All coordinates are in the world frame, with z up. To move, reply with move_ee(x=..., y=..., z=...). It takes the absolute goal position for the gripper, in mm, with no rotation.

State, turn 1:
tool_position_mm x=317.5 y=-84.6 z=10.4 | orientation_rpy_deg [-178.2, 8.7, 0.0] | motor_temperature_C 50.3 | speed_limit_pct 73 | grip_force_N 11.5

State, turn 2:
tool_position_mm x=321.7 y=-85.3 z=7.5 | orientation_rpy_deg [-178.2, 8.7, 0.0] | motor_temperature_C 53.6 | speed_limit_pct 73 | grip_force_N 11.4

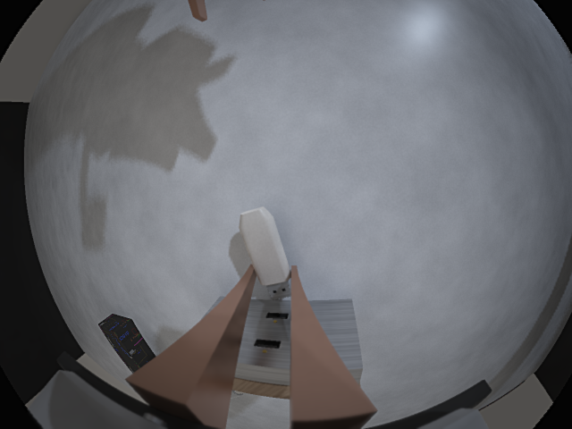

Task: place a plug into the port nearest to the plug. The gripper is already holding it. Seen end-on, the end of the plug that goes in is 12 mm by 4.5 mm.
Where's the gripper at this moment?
x=321.7 y=-85.3 z=7.5
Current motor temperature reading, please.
53.6 C
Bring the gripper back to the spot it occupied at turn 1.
move_ee(x=317.5, y=-84.6, z=10.4)
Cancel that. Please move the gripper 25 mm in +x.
move_ee(x=346.7, y=-85.3, z=7.5)
